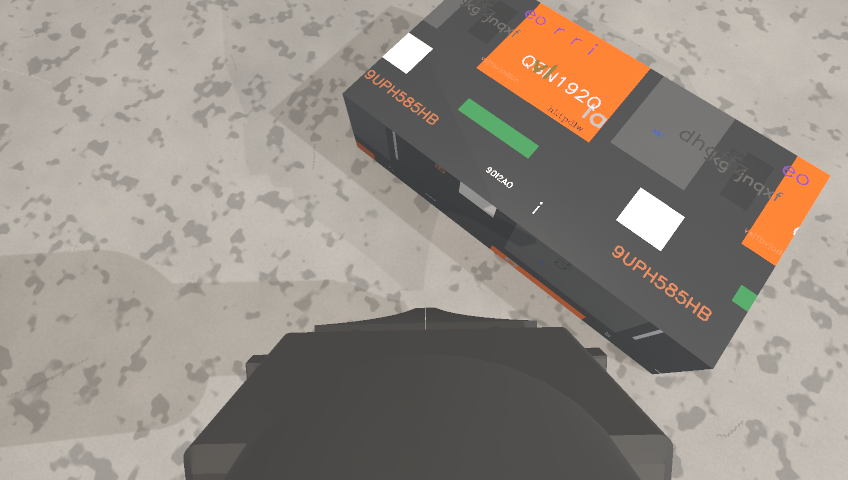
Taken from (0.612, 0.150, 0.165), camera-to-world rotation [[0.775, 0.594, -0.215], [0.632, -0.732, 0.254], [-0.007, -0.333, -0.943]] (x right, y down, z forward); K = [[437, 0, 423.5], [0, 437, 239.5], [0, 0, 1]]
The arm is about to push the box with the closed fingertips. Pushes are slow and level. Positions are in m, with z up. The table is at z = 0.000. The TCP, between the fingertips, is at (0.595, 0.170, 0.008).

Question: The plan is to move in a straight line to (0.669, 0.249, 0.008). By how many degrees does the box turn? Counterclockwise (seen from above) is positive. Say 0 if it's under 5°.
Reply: 26

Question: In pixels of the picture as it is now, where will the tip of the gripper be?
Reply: (716, 275)

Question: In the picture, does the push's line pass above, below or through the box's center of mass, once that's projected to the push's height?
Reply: Below it
